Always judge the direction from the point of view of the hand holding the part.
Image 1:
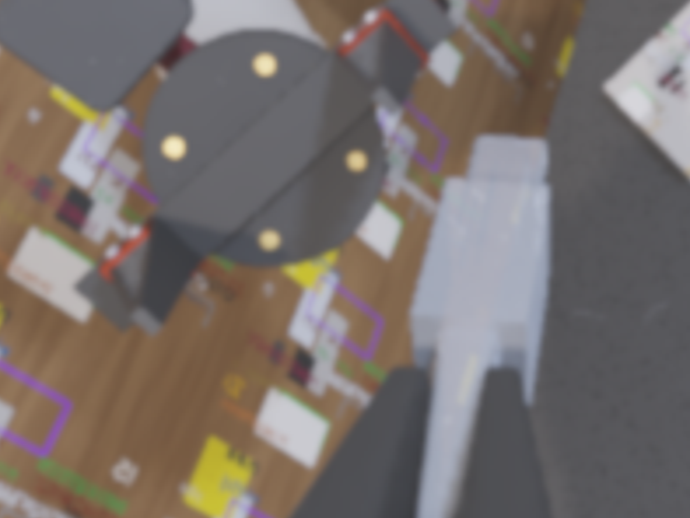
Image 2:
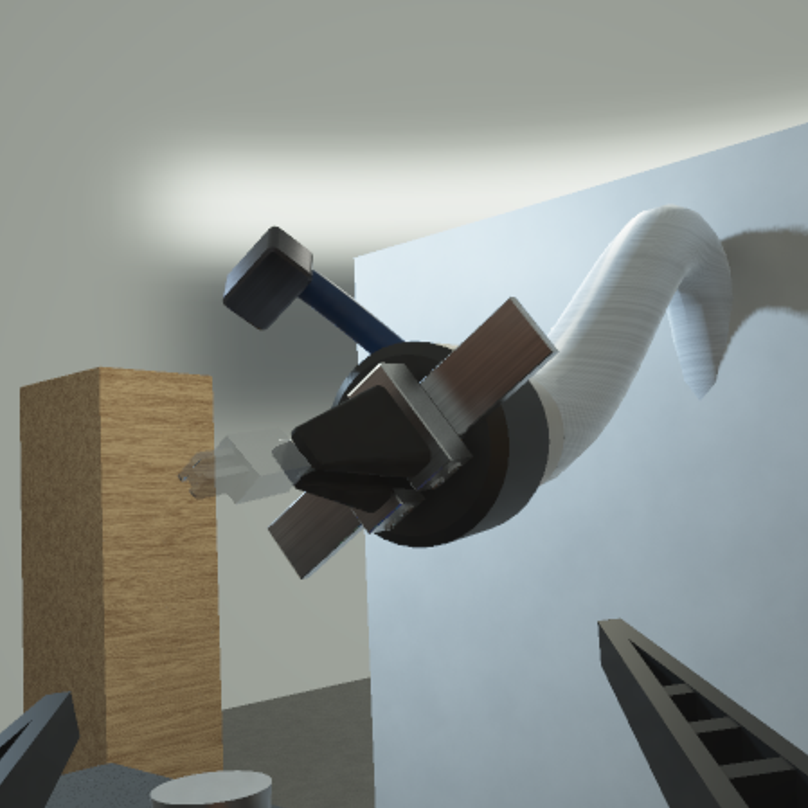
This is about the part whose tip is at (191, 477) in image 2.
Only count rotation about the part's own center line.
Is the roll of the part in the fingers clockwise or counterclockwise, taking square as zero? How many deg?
Clockwise, 4°
